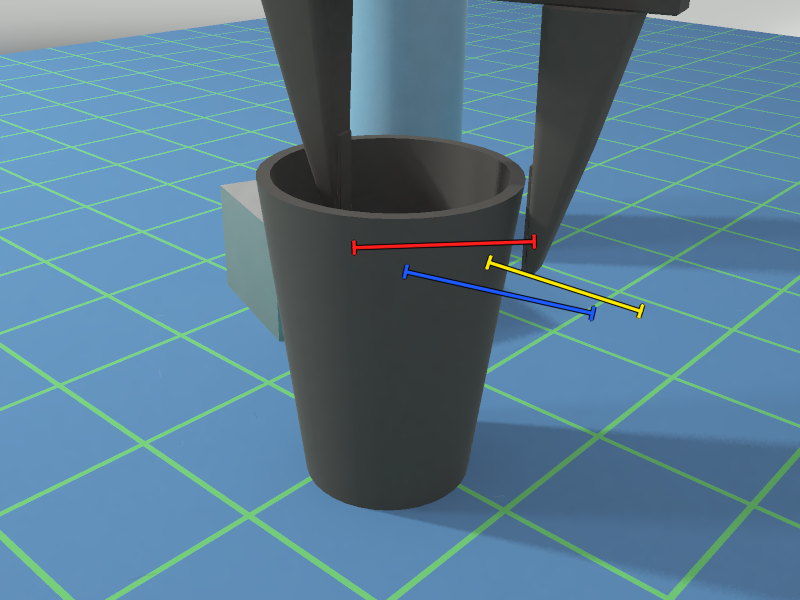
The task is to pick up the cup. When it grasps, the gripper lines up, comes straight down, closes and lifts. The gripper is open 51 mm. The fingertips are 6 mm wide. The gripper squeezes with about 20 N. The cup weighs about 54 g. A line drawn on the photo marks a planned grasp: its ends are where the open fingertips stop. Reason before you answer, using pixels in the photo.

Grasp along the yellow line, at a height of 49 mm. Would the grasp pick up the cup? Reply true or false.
Open fingertips: (488, 262) and (640, 311)
Way in: clear.
Between the pads: nothing. They close 10 mm to the side of it.
Answer: false
